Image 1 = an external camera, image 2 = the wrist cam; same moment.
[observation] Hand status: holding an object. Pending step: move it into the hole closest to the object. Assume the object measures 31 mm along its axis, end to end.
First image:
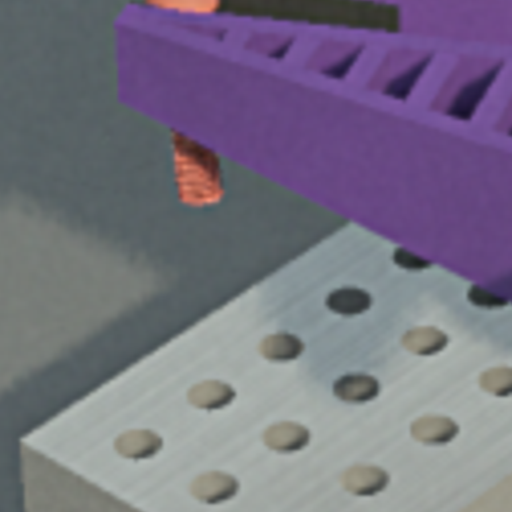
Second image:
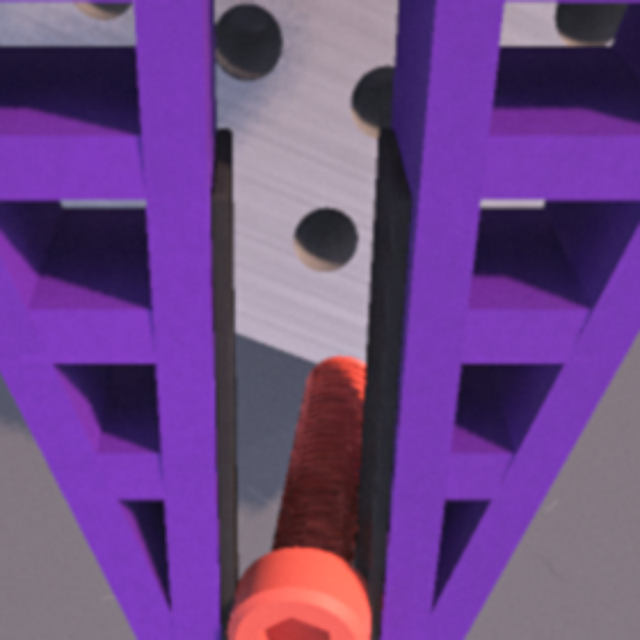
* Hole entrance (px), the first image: [210, 394]
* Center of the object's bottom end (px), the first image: [200, 195]
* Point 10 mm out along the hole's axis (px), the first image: [207, 333]
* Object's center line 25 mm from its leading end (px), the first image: [182, 15]
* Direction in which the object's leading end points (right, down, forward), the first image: [0.08, 0.93, 0.37]
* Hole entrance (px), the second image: [325, 240]
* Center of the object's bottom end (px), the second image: [342, 385]
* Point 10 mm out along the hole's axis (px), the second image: [329, 279]
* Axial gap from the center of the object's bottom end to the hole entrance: 32 mm
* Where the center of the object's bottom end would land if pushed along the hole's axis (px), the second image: [326, 240]
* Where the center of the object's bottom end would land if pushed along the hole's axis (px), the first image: [209, 395]
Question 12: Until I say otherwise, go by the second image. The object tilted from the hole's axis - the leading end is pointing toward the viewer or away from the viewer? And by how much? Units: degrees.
Toward, 6°
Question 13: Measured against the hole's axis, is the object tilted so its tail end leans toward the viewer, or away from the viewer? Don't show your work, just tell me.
Away
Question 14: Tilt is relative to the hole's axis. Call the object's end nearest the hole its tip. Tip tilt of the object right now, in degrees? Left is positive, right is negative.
-9°
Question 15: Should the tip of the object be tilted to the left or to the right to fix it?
The tip should be tilted to the left.
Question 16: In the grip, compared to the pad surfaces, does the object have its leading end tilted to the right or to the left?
Right
